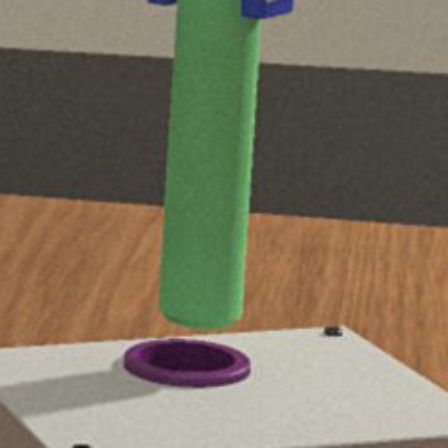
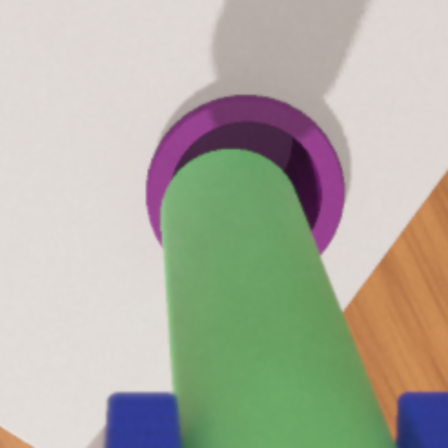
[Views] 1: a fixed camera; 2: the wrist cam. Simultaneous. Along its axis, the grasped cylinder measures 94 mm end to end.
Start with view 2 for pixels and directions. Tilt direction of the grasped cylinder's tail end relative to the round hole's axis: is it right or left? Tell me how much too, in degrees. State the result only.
0°
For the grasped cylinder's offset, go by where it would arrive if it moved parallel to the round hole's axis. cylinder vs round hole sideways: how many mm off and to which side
2.8 mm, left
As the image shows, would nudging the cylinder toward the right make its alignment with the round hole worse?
No
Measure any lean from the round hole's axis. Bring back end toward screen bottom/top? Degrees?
Toward screen top, 3°
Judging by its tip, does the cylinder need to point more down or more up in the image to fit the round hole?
down
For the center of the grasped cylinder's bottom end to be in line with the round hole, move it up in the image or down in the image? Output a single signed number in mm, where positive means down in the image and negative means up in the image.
+0.2
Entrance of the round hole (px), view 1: x=187, y=357
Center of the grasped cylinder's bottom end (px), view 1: x=199, y=321
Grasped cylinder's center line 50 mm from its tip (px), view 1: x=214, y=83
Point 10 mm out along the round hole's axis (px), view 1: x=188, y=310
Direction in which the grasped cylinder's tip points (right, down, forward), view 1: [-0.05, 0.99, 0.09]
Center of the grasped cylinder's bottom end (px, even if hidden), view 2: x=228, y=210
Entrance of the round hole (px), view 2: x=245, y=196
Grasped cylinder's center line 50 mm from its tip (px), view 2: x=266, y=378
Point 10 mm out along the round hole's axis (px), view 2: x=252, y=215
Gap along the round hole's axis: 8.4 mm
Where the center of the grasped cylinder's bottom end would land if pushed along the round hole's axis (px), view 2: x=224, y=194
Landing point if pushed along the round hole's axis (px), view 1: x=197, y=360
